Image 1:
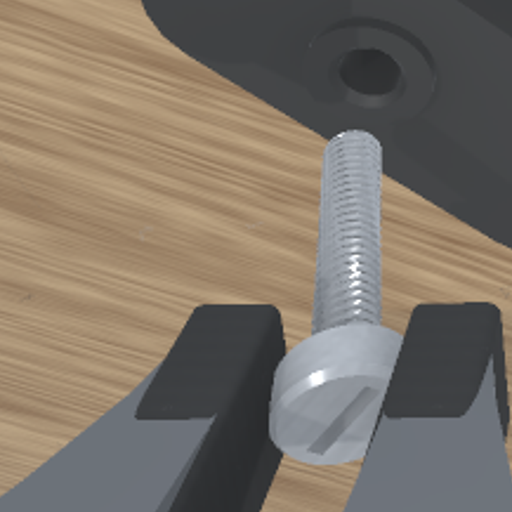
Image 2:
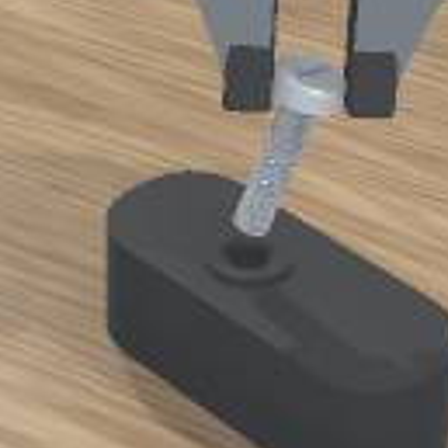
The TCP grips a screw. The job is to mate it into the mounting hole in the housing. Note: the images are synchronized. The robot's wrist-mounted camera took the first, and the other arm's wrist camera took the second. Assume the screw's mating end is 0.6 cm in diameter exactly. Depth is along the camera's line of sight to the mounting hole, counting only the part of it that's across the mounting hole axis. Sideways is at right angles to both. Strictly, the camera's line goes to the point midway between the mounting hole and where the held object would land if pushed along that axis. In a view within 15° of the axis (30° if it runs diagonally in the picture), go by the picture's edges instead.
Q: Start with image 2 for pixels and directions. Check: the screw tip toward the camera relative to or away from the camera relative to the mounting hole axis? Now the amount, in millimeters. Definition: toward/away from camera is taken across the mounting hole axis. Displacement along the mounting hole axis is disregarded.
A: Toward, 2.9 mm

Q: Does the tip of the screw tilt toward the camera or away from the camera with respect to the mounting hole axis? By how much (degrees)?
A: Toward, 2 degrees

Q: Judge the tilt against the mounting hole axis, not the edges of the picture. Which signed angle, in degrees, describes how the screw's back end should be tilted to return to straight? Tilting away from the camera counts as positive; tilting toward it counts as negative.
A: -2°

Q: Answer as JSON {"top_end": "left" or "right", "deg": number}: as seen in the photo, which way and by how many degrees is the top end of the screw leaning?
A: {"top_end": "right", "deg": 16}

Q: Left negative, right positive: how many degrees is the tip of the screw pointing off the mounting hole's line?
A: -16°
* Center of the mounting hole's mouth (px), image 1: (367, 77)
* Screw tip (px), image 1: (352, 150)
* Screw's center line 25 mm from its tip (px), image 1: (345, 369)
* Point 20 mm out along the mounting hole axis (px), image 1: (305, 232)
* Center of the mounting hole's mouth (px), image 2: (248, 252)
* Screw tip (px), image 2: (250, 225)
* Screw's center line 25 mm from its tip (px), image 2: (303, 96)
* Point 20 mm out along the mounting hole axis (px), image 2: (253, 150)
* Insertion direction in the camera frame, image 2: [-0.03, 0.80, 0.60]
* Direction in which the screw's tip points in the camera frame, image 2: [-0.31, 0.77, 0.56]
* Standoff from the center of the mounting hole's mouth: 7.7 mm
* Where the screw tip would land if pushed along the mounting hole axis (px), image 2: (249, 263)
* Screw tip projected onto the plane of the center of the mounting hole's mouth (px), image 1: (372, 97)

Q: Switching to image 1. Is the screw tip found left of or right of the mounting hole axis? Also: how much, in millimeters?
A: Right, 1.4 mm

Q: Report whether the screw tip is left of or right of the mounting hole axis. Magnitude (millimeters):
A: Right, 1.4 mm
